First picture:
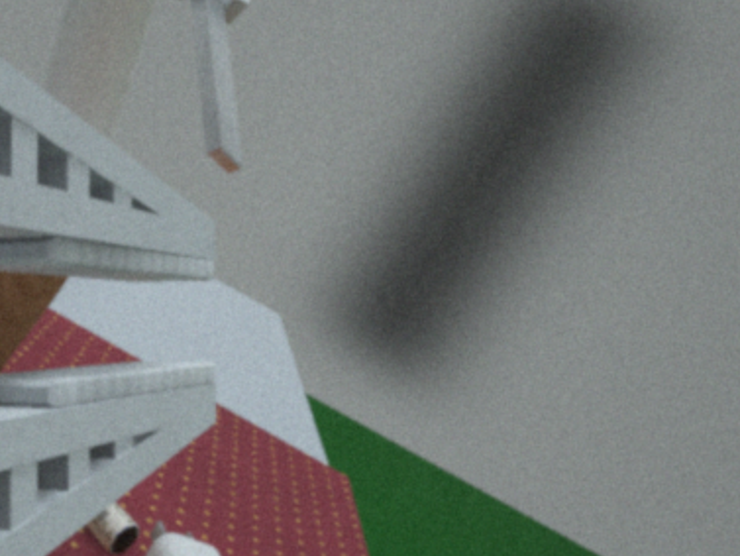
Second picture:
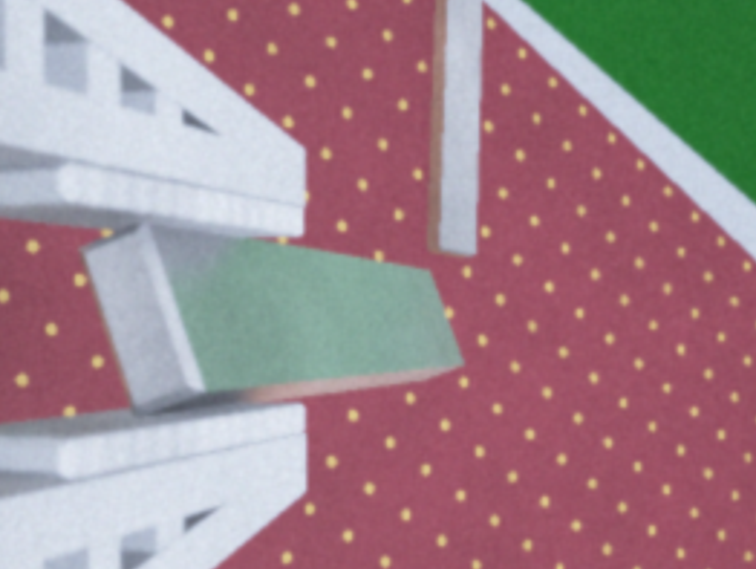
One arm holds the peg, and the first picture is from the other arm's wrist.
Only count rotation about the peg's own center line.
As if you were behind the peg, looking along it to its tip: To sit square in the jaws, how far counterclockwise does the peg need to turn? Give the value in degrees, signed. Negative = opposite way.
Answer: -20
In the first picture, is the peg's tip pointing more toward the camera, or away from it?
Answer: toward
